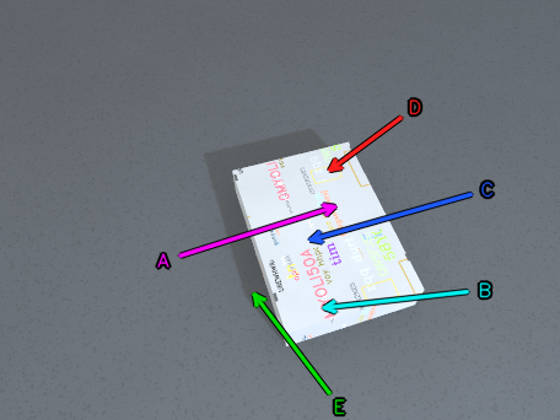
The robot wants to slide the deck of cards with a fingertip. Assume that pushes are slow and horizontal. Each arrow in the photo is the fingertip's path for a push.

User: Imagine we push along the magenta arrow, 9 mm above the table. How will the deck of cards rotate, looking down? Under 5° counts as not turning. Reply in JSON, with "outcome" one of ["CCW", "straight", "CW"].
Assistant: {"outcome": "CW"}
